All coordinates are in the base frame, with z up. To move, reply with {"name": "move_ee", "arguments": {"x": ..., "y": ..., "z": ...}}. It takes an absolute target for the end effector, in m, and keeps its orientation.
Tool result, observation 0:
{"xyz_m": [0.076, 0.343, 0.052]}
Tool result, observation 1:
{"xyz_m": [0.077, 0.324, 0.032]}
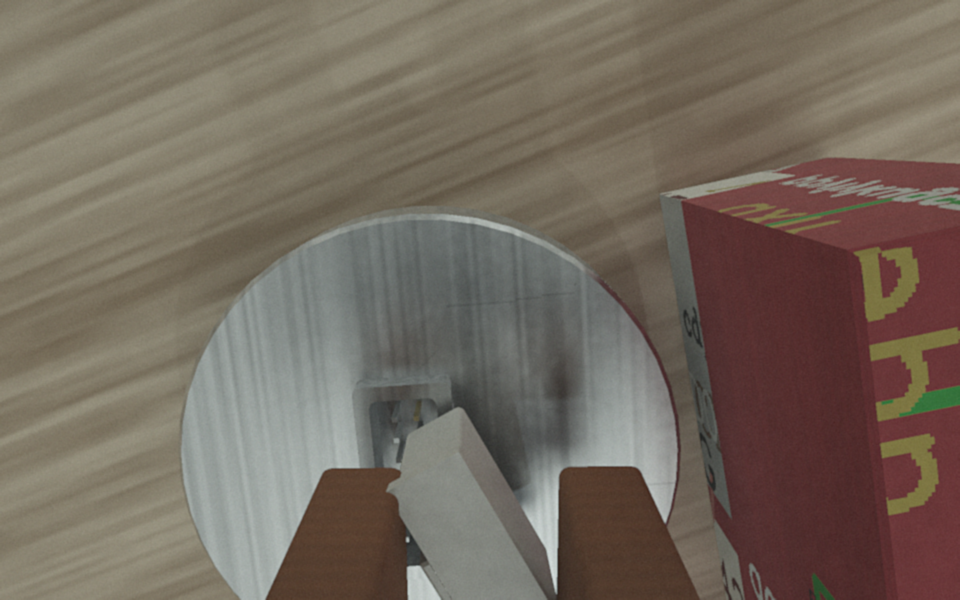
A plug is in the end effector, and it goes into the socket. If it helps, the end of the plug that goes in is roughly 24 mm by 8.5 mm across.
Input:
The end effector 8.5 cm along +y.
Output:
{"name": "move_ee", "arguments": {"x": 0.077, "y": 0.409, "z": 0.032}}
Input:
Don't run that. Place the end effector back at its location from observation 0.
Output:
{"name": "move_ee", "arguments": {"x": 0.076, "y": 0.343, "z": 0.052}}
